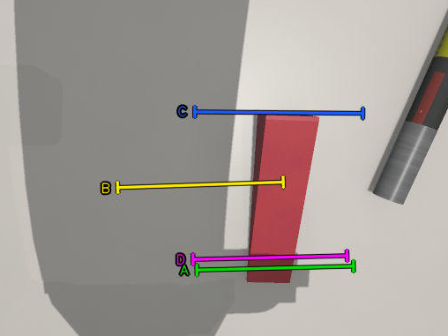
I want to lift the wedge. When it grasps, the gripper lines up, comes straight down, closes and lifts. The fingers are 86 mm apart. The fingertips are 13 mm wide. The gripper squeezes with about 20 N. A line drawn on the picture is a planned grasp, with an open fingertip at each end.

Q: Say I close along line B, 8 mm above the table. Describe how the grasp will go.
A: A finger hits the wedge on the way in.
